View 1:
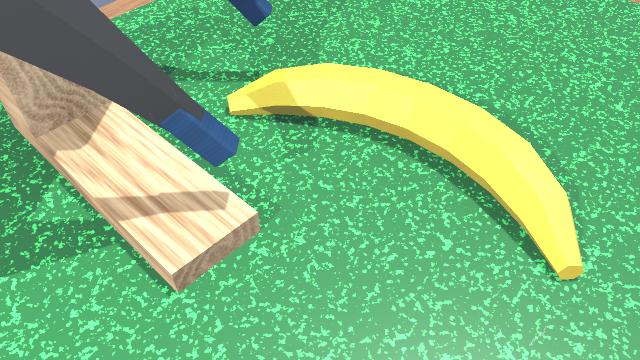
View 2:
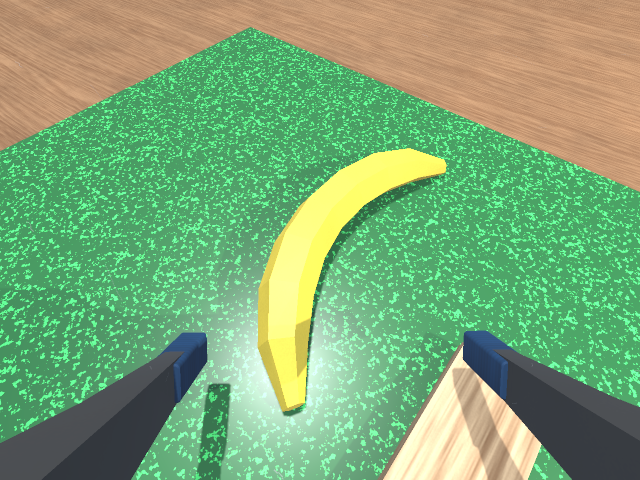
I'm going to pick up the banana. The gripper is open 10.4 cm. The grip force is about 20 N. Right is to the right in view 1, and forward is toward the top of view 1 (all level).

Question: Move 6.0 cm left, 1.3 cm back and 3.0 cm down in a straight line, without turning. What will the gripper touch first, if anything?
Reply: The stepped block
